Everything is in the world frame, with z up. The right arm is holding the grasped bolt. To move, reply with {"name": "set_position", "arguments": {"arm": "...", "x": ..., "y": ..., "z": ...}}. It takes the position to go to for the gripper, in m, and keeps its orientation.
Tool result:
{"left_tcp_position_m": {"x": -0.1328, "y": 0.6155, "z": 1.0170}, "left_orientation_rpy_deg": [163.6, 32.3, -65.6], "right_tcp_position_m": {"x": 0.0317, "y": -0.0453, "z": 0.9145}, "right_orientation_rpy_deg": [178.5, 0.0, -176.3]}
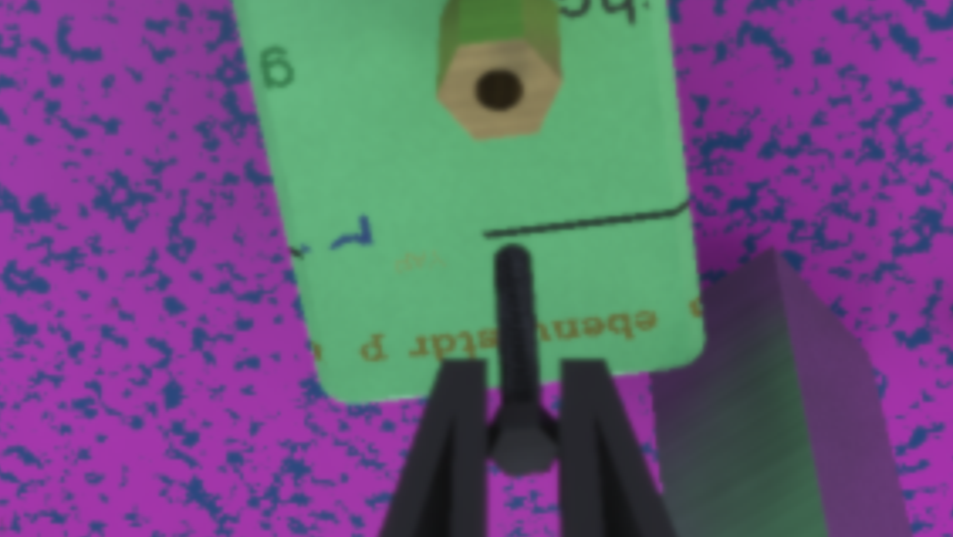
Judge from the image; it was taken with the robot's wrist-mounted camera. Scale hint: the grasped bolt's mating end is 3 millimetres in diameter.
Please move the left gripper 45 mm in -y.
{"name": "set_position", "arguments": {"arm": "left", "x": -0.1328, "y": 0.5705, "z": 1.0170}}
